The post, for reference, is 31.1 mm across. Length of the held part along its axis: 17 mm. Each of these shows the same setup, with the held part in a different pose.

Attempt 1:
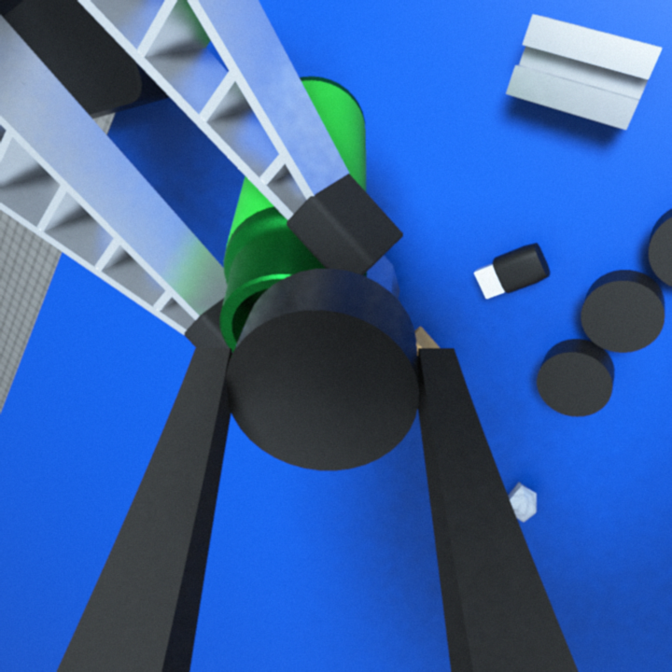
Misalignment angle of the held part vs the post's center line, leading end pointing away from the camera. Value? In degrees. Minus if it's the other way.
+12.3
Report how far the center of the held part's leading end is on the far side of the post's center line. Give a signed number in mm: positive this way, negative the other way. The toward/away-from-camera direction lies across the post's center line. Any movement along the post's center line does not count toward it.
-9.6
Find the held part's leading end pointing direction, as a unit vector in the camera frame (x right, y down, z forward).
[0.09, -0.49, 0.87]

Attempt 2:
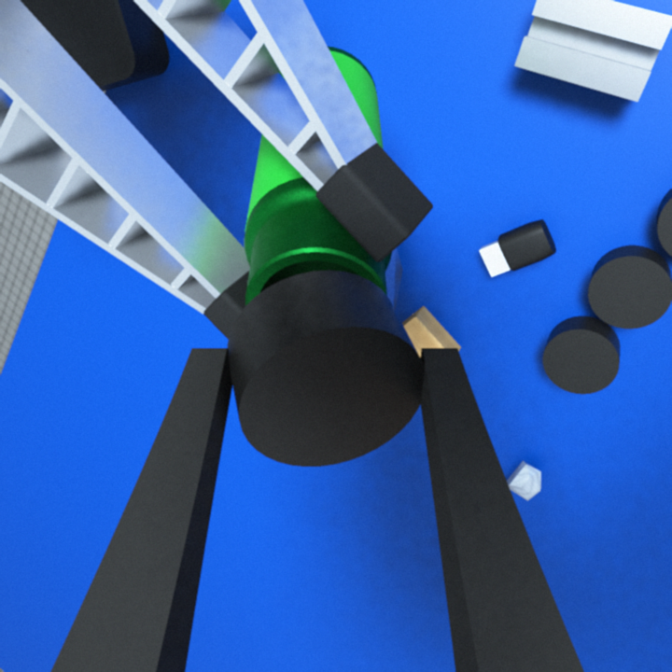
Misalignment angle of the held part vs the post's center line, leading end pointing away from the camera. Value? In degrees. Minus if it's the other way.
+4.5
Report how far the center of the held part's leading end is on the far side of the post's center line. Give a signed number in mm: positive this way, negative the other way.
-3.0
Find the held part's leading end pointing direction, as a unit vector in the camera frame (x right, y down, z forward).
[-0.24, -0.62, 0.74]

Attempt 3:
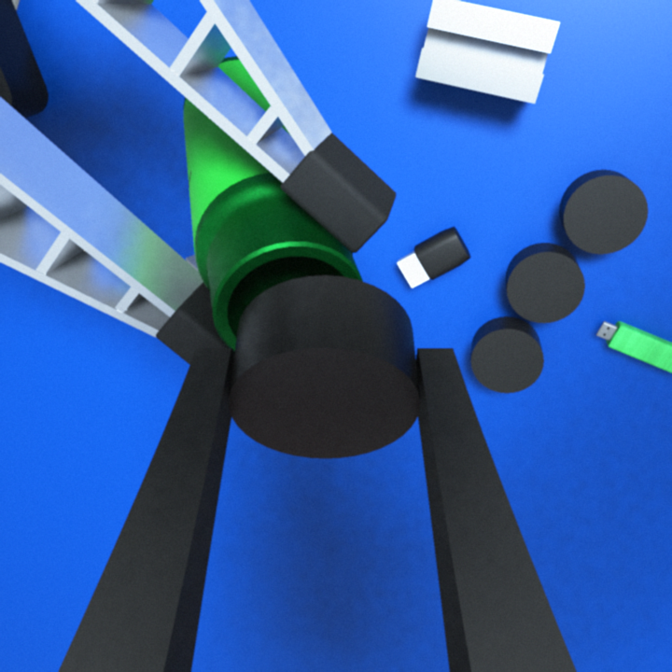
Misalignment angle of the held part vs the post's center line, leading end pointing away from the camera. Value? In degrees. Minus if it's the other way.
-6.5
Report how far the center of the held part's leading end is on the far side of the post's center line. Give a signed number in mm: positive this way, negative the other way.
+4.3
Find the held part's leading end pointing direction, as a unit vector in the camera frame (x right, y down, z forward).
[0.00, -0.75, 0.66]

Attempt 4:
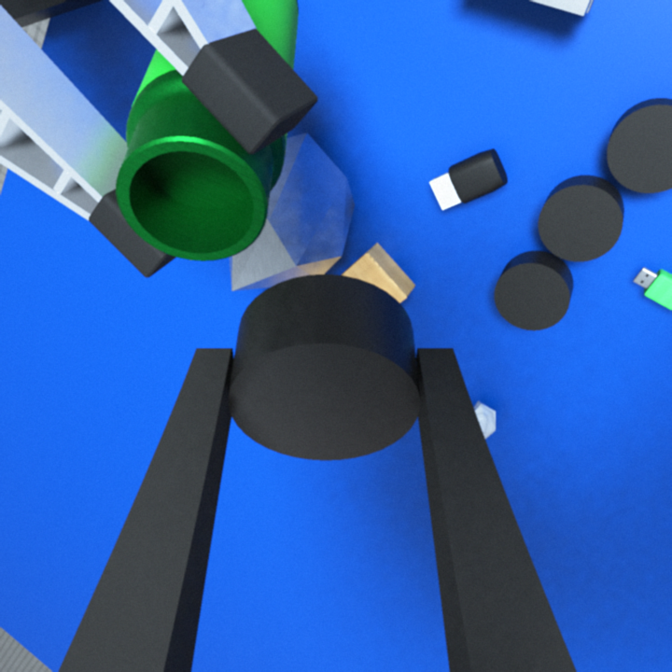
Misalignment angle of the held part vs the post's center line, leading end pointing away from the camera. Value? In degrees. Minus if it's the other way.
+0.4
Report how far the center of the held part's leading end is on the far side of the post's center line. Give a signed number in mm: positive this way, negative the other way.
+9.8
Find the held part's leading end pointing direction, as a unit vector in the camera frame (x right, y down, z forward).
[0.01, -0.73, 0.69]

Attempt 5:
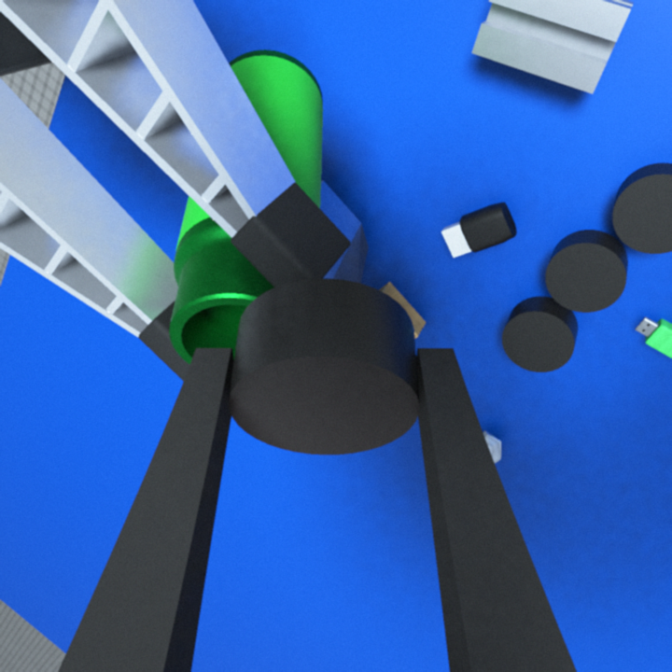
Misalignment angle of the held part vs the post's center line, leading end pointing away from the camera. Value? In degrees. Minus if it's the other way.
-3.2
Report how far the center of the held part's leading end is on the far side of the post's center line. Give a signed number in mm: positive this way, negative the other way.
-18.9
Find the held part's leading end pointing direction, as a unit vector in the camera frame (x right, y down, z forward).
[0.02, -0.80, 0.61]

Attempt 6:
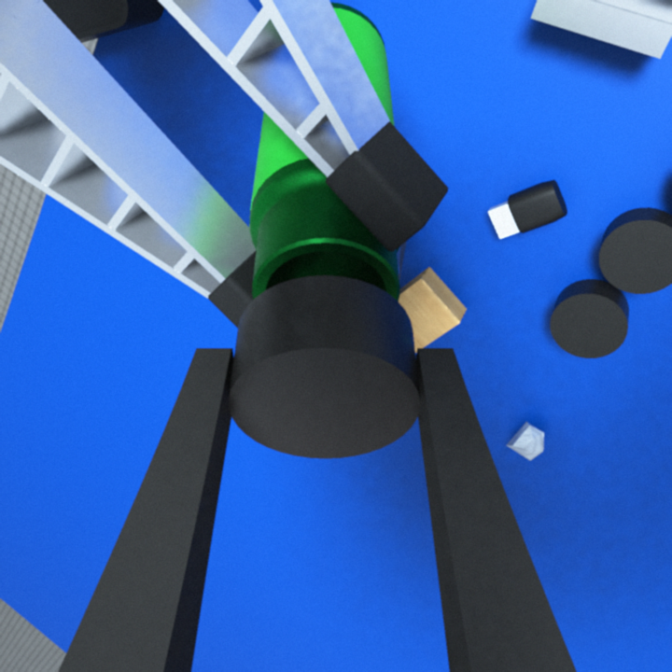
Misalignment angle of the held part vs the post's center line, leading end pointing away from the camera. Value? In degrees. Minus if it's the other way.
0.0
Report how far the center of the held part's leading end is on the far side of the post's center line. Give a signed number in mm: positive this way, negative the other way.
0.0
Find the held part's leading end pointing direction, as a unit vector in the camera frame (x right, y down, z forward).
[0.00, -0.75, 0.66]

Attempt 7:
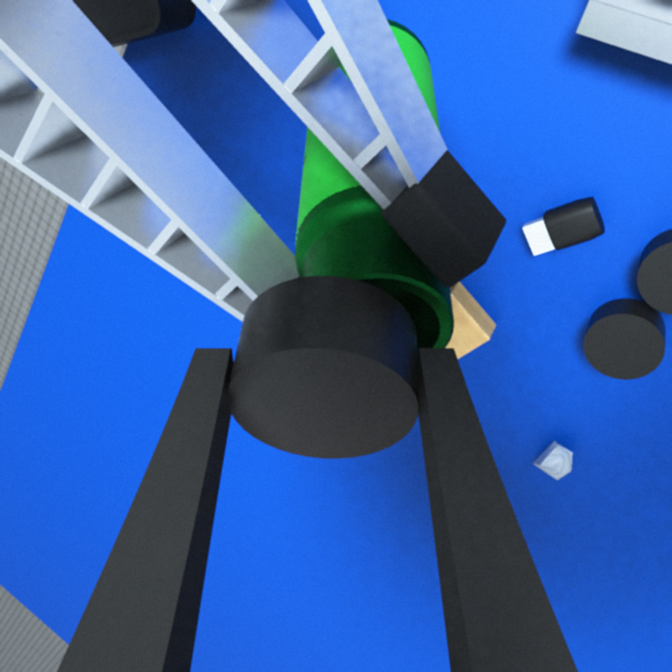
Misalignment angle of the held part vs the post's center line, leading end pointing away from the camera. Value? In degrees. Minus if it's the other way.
-0.1
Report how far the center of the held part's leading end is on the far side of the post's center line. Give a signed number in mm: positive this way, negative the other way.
-0.7
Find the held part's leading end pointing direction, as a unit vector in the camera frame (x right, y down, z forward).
[0.07, -0.75, 0.66]

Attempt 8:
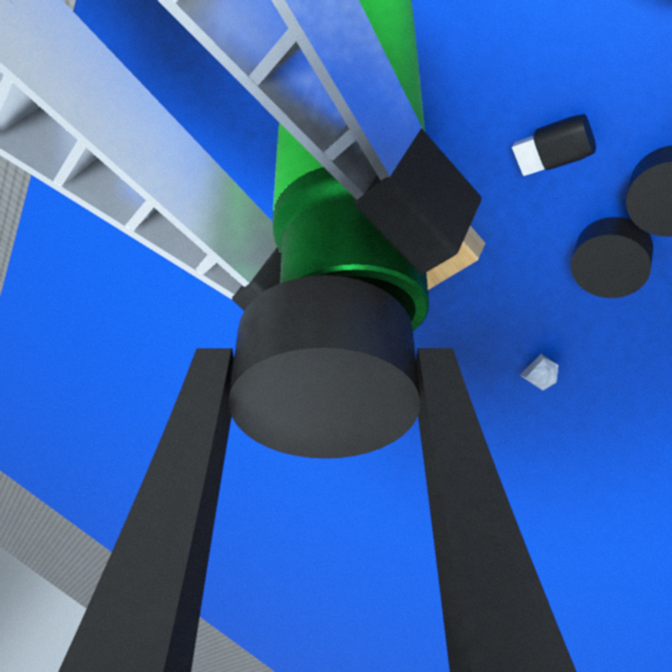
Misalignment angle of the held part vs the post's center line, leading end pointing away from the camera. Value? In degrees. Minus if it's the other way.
+10.1
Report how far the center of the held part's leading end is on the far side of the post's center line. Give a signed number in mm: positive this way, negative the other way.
-1.9
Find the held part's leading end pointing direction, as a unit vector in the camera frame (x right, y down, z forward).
[0.00, -0.75, 0.66]
